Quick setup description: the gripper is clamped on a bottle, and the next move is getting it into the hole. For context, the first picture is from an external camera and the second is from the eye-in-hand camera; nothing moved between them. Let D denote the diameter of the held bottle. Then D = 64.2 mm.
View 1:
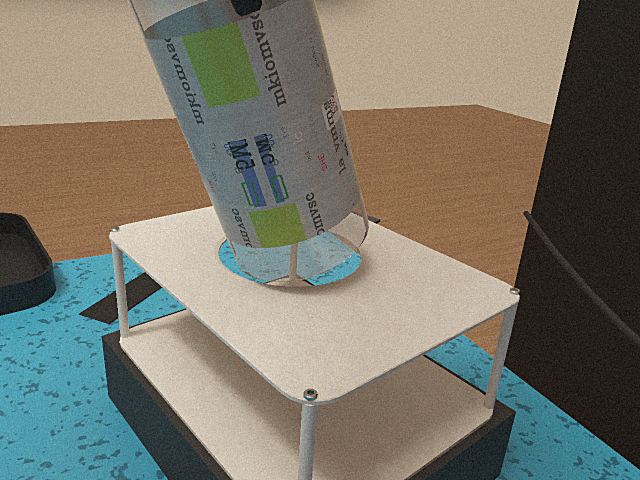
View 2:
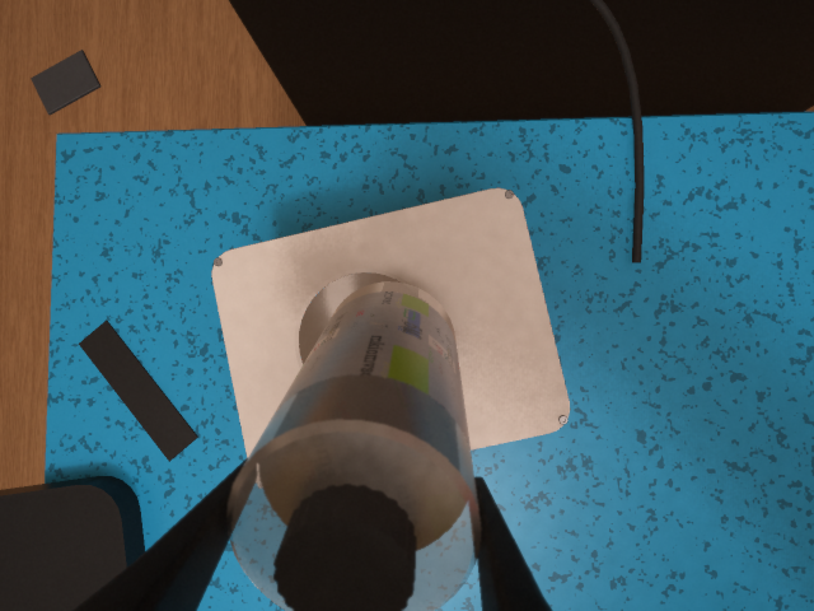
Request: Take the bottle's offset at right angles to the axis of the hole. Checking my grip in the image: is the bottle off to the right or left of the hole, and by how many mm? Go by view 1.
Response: Right, 5.5 mm
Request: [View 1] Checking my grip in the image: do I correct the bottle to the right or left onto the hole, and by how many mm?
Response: Left, 5.5 mm
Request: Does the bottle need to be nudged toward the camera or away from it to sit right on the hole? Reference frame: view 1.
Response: Away from it
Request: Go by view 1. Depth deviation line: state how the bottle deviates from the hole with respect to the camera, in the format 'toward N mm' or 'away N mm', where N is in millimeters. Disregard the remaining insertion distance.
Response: toward 13.9 mm
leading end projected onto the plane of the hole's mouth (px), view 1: (301, 263)
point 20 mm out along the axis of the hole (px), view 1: (292, 213)
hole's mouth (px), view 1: (290, 250)
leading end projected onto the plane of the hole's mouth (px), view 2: (393, 342)
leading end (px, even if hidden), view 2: (391, 342)
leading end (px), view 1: (302, 240)
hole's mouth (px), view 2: (365, 339)
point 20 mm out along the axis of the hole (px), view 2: (359, 340)
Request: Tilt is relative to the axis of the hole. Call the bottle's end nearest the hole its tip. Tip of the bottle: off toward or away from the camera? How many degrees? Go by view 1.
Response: Away, 10°
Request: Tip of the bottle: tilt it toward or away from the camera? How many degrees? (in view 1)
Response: Toward, 10°
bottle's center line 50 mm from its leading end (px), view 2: (382, 387)
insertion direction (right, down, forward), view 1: [-0.06, 0.91, 0.40]
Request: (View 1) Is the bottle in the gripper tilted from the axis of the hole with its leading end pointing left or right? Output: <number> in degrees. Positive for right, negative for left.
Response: 18
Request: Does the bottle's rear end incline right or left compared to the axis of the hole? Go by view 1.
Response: left
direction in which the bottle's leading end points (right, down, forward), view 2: [0.04, -0.29, 0.95]
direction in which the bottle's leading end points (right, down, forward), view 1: [0.25, 0.81, 0.54]
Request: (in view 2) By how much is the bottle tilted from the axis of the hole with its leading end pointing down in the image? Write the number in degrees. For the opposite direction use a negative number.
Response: -20
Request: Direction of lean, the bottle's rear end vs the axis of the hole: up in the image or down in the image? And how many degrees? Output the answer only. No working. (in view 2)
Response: down, 20°
